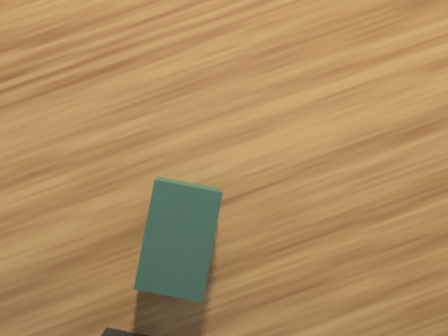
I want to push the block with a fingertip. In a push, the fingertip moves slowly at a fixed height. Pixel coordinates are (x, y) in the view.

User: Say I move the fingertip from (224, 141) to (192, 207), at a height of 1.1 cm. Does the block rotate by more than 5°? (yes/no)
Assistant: no
